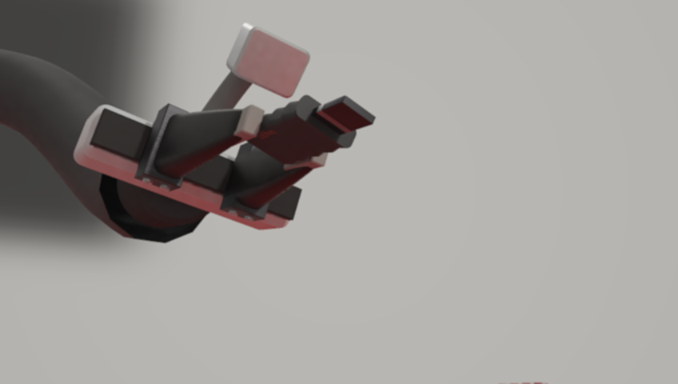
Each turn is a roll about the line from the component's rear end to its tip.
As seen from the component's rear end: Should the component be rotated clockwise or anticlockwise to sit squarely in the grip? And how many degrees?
9.1° clockwise

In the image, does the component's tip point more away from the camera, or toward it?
Toward

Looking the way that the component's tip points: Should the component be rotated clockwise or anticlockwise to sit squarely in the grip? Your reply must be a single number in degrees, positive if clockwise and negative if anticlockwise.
9.1

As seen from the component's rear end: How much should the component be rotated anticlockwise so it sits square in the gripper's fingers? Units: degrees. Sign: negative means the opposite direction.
-9.1

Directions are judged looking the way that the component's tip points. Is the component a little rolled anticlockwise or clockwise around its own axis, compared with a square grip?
Anticlockwise
